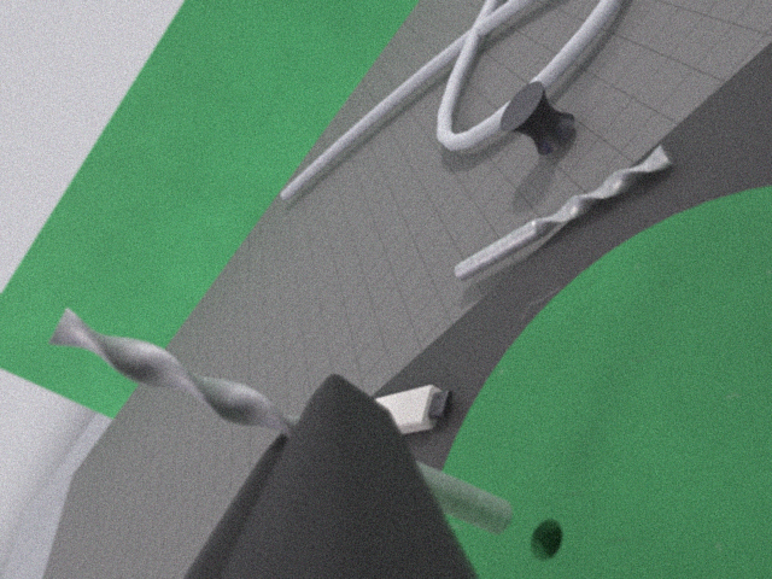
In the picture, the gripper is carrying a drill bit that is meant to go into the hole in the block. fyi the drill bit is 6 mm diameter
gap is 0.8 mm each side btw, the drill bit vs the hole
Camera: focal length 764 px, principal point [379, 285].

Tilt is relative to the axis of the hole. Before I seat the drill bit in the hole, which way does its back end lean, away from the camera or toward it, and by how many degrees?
Away from the camera, by 4 degrees.

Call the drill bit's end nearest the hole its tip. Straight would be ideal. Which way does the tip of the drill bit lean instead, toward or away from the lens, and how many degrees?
Toward the lens, 4°

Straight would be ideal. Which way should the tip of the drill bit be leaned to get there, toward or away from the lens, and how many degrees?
Away from the lens, 4°

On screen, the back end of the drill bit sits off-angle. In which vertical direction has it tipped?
Down

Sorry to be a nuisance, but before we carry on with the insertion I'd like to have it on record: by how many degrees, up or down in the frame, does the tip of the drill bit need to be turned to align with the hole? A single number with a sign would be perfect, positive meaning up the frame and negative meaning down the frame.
-3°
